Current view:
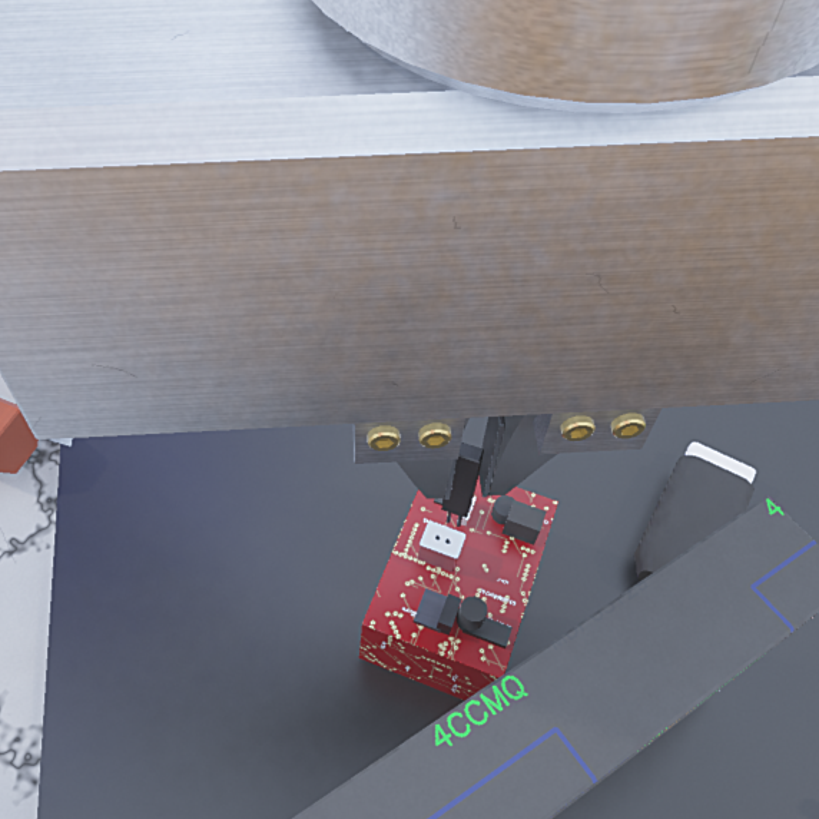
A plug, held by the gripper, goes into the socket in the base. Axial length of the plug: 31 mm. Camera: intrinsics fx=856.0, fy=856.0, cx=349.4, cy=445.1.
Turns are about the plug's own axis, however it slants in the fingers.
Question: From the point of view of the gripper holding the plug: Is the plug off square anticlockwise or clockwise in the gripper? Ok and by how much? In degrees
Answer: Clockwise, 26°
